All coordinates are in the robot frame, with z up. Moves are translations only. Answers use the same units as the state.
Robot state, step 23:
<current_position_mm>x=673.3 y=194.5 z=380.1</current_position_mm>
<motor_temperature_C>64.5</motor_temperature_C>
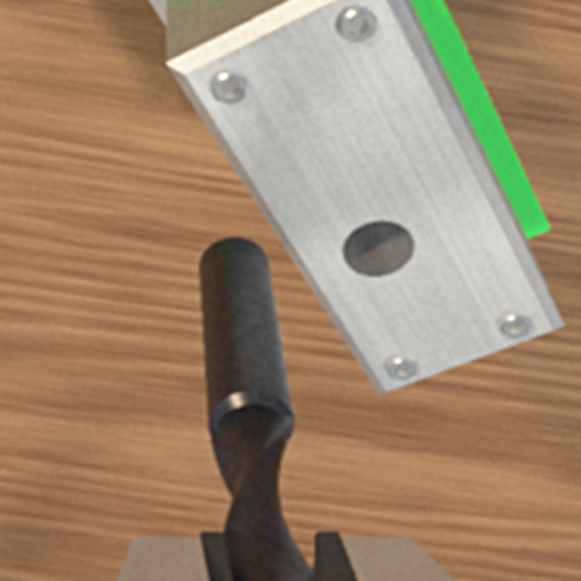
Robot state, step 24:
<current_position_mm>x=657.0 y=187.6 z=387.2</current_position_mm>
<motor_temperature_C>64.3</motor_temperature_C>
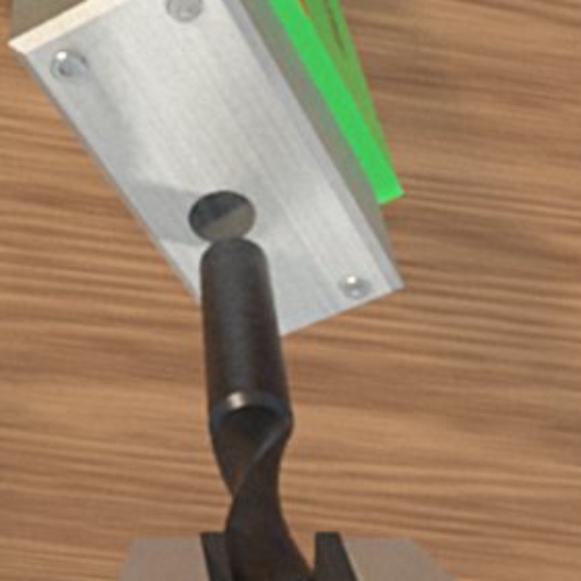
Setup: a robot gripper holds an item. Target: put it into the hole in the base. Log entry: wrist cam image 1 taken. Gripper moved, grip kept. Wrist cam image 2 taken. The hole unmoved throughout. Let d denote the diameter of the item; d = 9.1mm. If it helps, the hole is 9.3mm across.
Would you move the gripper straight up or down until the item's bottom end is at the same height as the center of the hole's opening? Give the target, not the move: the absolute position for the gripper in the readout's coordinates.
x=657.0 y=187.6 z=378.1
